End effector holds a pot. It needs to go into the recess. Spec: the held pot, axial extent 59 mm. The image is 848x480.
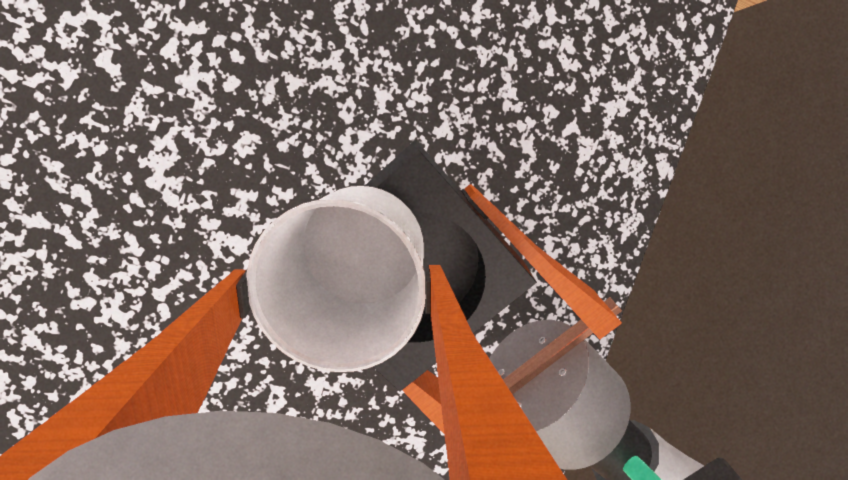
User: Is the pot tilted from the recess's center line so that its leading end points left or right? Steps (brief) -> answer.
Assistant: Leading end at (362, 246)
50 mm back along its center line: (340, 281)
If it were straight, that would be at (355, 292)
The difference has a component of 14.7 px left
At about 2.79 px/mm, that's 14.7 / 2.79 = 5.3 mm
Its back end leans asin(5.3 / 50) = 6° that way, so its leading end points right
Final answer: right

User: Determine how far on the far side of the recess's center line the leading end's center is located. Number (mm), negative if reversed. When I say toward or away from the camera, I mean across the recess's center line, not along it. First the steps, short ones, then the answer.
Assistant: Leading end at (362, 246), recess at (415, 280)
Gap along the axis ≈ 5.7 mm
Pushed straight in, it lands at (363, 242)
Its miss has a component of 36.7 px towards the camera
Scale that way ≈ 2.02 px/mm
Offset = 36.7 / 2.02 = 18.2 mm
Final answer: -18.2

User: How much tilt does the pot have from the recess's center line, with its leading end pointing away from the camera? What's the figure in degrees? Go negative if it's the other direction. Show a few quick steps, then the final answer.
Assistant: Leading end at (362, 246)
50 mm back along its center line: (340, 281)
If it were straight, that would be at (355, 292)
The difference has a component of 10.4 px towards the camera
At about 2.56 px/mm, that's 10.4 / 2.56 = 4.1 mm
Its back end leans asin(4.1 / 50) = 5° that way, so its leading end points away from the camera
Final answer: +5
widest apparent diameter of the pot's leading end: 123 px
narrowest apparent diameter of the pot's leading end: 117 px
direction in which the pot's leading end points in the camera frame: [0.05, -0.24, 0.97]
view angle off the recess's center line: 23°
